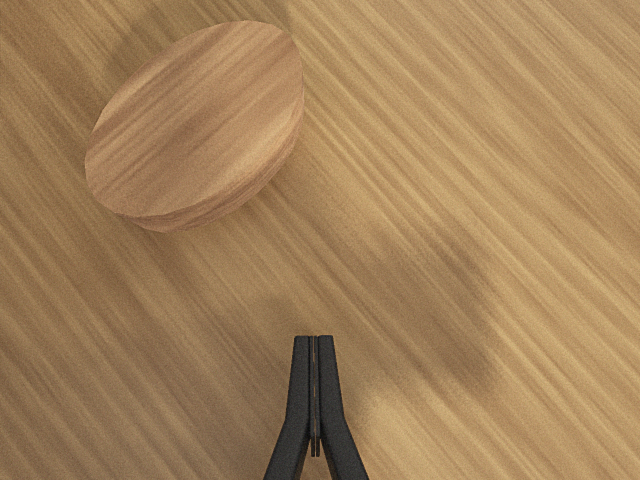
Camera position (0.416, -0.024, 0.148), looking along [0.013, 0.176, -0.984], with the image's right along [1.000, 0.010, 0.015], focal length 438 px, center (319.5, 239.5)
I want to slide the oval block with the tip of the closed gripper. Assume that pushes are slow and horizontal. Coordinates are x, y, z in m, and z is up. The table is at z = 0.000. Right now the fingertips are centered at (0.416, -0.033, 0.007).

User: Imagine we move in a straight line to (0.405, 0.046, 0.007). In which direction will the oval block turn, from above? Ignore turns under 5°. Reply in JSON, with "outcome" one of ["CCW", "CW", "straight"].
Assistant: {"outcome": "CCW"}

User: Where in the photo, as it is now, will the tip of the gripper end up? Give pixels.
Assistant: (284, 112)

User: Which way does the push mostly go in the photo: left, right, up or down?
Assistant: up
